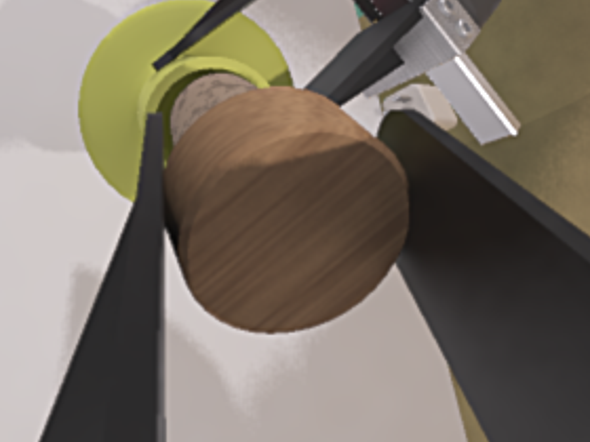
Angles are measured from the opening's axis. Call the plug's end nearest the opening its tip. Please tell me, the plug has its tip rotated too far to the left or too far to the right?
Too far to the left.

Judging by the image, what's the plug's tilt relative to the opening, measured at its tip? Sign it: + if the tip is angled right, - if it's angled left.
-8.1°

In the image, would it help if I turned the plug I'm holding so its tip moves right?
Yes

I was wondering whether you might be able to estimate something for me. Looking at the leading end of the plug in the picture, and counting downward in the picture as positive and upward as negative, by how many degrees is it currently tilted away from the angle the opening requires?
-18.4°

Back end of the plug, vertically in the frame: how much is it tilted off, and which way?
18.4°, down

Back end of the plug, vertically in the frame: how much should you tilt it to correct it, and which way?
18.4°, up

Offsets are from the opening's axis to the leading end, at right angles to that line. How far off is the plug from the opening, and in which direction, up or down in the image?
2 mm up

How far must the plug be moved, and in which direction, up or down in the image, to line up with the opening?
2 mm down
